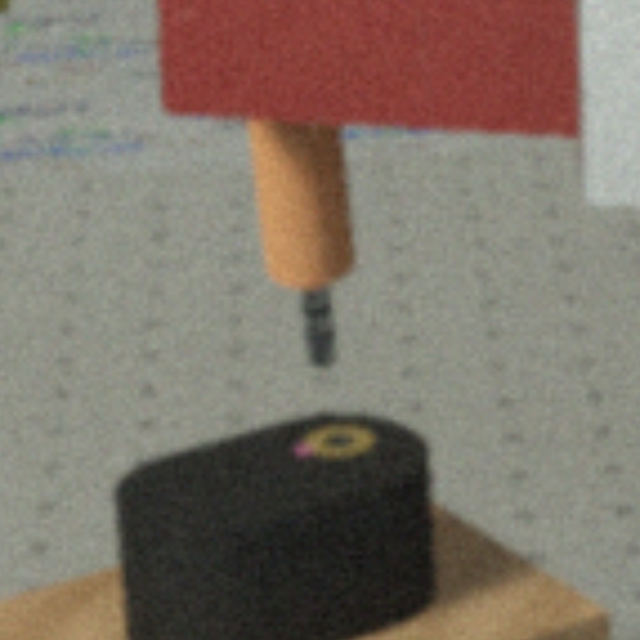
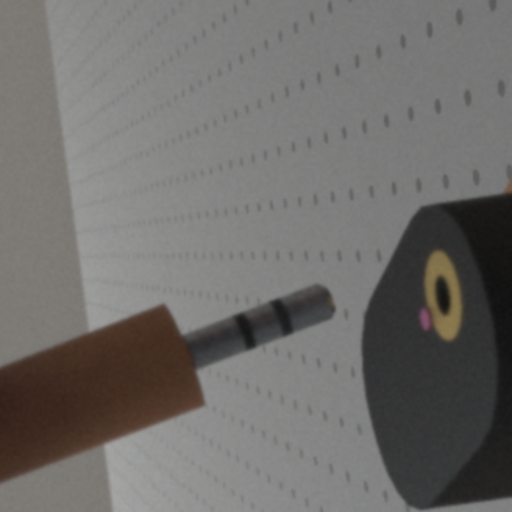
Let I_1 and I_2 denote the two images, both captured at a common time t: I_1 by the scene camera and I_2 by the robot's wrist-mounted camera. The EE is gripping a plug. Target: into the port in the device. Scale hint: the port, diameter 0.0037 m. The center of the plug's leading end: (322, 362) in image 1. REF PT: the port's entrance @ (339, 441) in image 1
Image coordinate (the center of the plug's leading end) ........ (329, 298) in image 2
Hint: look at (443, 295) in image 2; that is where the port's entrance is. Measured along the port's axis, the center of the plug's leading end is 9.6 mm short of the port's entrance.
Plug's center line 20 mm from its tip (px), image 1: (306, 218)
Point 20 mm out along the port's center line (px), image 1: (329, 281)
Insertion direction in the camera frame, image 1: [0.04, 0.95, 0.32]
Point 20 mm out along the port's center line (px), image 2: (220, 327)
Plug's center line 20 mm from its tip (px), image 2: (121, 378)
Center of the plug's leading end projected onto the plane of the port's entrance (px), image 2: (436, 283)
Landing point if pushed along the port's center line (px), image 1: (327, 438)

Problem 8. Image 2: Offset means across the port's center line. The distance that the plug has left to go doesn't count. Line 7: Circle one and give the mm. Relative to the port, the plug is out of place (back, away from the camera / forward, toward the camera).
Back, away from the camera, 1.3 mm

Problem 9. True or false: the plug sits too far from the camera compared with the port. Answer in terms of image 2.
True

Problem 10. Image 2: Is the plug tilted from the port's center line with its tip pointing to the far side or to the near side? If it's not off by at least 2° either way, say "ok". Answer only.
Near side

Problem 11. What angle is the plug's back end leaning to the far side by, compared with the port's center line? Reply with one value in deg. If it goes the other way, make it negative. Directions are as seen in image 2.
4

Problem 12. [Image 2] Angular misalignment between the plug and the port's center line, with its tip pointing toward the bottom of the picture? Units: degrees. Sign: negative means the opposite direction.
-13

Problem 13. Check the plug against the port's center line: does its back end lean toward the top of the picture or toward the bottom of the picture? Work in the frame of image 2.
Down

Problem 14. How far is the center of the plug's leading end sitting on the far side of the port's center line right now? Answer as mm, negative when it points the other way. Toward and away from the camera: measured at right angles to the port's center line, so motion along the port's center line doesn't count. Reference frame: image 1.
1.1

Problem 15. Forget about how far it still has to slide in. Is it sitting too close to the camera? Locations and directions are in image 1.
No
